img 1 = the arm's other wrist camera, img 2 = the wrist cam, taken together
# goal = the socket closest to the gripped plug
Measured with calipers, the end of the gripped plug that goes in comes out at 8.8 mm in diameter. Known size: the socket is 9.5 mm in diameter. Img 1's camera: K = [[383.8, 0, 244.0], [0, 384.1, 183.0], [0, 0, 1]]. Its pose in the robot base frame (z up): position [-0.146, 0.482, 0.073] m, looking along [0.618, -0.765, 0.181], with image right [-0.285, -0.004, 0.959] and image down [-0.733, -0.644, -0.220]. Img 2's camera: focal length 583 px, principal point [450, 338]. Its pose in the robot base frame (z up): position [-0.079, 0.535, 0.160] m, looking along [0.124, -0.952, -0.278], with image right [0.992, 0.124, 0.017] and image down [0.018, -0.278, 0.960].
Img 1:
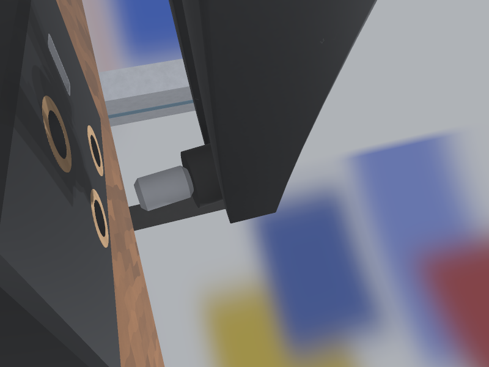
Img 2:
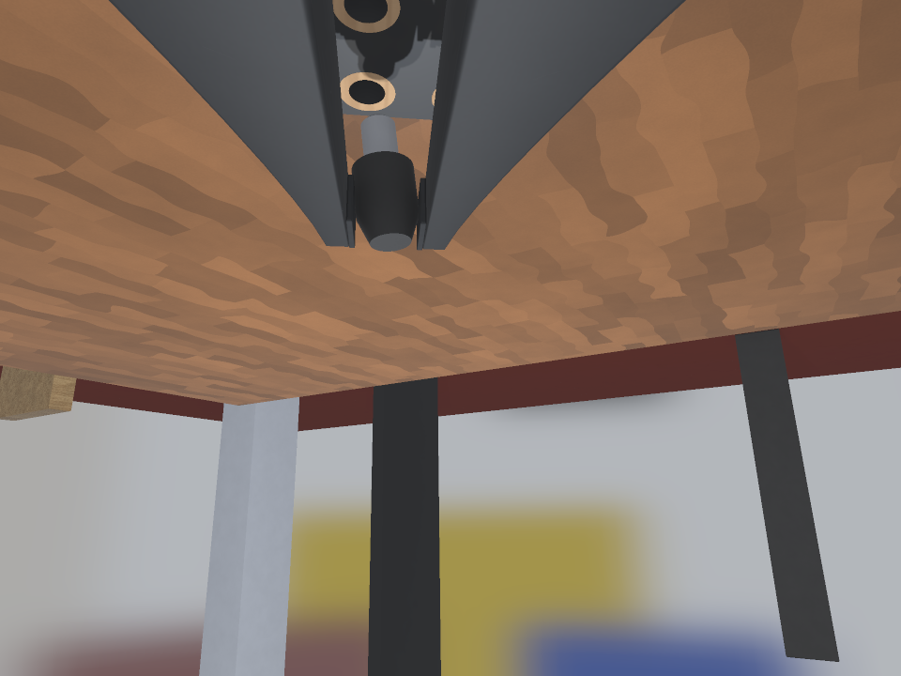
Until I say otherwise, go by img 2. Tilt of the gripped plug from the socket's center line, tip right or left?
left
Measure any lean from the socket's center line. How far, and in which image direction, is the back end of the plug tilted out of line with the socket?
6° to the right
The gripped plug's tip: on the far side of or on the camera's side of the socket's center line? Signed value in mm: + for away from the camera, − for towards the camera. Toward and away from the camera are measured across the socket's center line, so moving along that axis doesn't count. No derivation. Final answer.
-1.7
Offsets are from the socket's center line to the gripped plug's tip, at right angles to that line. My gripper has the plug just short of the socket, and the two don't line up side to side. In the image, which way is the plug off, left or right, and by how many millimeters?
Right, 2.9 mm
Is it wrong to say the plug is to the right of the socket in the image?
No
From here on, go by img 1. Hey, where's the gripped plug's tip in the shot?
[137, 196]
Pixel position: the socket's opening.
[99, 218]
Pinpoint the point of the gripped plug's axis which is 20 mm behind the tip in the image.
[211, 173]
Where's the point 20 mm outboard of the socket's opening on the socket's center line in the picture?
[179, 199]
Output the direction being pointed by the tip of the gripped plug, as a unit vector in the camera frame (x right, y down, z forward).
[-0.92, 0.30, -0.25]
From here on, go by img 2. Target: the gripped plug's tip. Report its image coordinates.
[377, 121]
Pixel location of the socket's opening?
[367, 92]
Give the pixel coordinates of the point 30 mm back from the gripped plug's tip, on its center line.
[389, 226]
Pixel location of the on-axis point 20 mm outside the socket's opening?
[365, 158]
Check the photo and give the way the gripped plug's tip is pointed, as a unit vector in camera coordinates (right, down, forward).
[-0.13, -0.96, 0.26]
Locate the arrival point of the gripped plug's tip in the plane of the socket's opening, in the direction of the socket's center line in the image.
[378, 89]
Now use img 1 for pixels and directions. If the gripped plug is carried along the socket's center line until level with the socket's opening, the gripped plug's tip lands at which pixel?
[97, 205]
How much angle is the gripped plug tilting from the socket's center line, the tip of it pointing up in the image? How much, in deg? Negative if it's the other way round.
-5
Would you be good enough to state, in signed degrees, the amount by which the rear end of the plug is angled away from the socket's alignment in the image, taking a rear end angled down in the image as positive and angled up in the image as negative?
-5°
